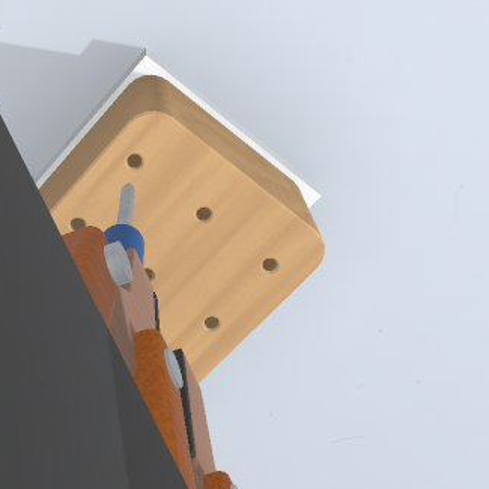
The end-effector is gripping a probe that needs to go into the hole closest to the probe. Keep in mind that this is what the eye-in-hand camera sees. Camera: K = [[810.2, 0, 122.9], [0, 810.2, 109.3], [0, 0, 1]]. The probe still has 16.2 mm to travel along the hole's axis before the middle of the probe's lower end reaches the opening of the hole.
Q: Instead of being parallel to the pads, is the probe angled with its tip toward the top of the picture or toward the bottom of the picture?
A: Down
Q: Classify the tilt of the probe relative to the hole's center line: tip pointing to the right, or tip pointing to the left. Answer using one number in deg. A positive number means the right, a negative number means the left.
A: 2.0
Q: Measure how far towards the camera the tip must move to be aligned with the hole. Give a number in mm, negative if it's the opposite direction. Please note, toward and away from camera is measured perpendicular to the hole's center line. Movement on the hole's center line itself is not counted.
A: -1
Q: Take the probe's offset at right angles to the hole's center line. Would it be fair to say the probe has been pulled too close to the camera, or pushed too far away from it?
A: pulled
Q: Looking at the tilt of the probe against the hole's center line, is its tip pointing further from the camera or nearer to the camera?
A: Further
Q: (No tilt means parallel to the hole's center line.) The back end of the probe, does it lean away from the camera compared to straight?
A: No
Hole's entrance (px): (134, 162)
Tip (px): (128, 183)
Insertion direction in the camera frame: [0.01, -0.32, 0.95]
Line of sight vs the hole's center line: 22.6 deg
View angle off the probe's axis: 20.3 deg
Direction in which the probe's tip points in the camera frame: [0.05, -0.26, 0.96]
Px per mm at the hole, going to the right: 4.0
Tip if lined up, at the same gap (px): (134, 188)
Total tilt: 4.3 deg
